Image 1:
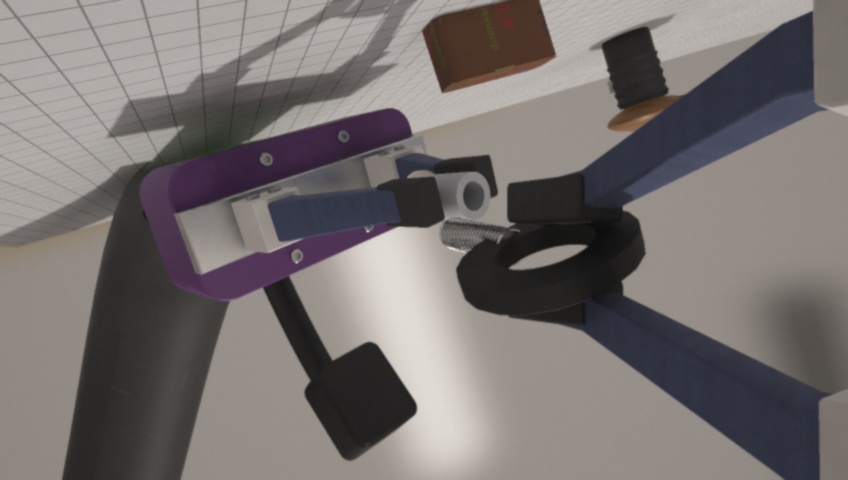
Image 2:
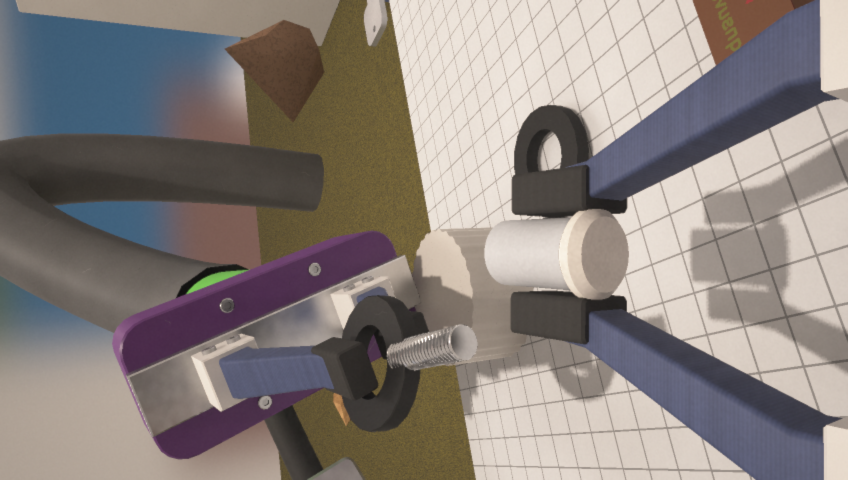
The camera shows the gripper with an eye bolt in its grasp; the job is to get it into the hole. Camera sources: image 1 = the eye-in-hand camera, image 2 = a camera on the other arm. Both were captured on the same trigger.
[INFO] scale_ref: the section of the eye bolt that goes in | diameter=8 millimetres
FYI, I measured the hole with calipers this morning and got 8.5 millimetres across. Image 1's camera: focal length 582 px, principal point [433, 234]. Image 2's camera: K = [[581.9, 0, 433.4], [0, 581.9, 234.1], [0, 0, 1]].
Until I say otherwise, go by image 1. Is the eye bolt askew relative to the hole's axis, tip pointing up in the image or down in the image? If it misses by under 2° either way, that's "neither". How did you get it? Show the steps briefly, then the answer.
Tip at [452, 232]
50 mm back along its center line: [593, 267]
If it were straight, that would be at [641, 240]
The difference has a component of 25.2 px down in the image
At about 5.66 px/mm, that's 25.2 / 5.66 = 4.5 mm
Its rear end leans asin(4.5 / 50) = 5° that way, so its tip points up in the image
Final answer: up

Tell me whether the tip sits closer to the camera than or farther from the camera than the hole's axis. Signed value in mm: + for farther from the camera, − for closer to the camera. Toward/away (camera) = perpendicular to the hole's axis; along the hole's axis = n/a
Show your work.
Image 1: tip at [452, 232], hole at [473, 195]
Image 2: tip at [464, 341], hole at [508, 252]
Let g be the gap along the axis, d the offset away from image 1's camera, and s the offset downward in image 1
s ≈ 9.6 mm
In image 1 it looks -5.4 mm out along the axis: 0.71 g + 0.7 d - 0.03 s = -5.4
In image 2 it looks 19.3 mm across the axis (down is positive): -0.95 d + 0.33 s = 19.3
Solving: g = 9.5 mm, d = -17.0 mm
Final answer: -17.0

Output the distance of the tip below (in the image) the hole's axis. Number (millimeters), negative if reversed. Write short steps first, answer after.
Tip at [452, 232], hole at [473, 195]
Gap along the axis ≈ 9.6 mm
Pushed straight in, it lands at [427, 231]
Its miss has a component of 35.8 px down in the image
Scale that way ≈ 3.73 px/mm
Offset = 35.8 / 3.73 = 9.6 mm
Final answer: +9.6

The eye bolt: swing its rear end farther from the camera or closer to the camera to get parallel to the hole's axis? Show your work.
Tip at [452, 232]
50 mm back along its center line: [593, 267]
If it were straight, that would be at [641, 240]
The difference has a component of 38.9 px closer to the camera
At about 3.05 px/mm, that's 38.9 / 3.05 = 12.8 mm
Its rear end leans asin(12.8 / 50) = 15° that way, so its tip points farther from the camera
Final answer: farther
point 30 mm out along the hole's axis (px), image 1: [563, 193]
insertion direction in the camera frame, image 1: [-0.67, -0.03, 0.75]
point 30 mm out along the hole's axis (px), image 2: [423, 251]
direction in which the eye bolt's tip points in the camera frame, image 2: [0.58, -0.28, -0.76]
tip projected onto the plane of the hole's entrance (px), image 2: [494, 348]
